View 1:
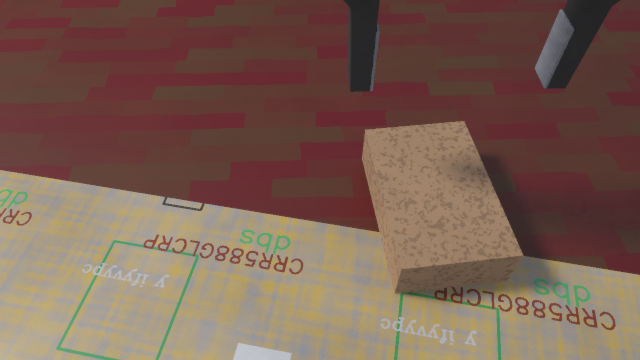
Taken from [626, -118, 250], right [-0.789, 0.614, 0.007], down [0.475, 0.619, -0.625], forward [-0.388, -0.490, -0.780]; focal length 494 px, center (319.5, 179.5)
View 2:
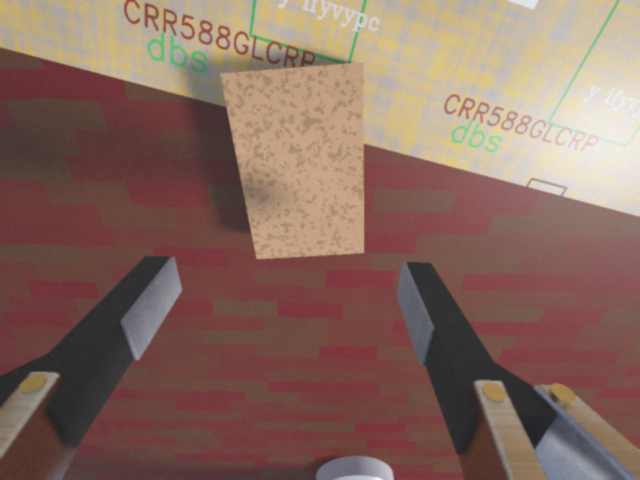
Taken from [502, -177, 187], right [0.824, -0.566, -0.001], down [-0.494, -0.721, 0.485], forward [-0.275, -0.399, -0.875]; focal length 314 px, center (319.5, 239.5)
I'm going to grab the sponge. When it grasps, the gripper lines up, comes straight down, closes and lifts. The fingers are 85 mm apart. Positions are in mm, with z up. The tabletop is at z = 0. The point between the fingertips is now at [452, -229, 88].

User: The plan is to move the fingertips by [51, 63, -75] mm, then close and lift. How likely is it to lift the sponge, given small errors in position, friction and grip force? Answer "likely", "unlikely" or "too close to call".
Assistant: unlikely

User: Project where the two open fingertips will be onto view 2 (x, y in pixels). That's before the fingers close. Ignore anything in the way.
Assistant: [218, 39] and [399, 45]
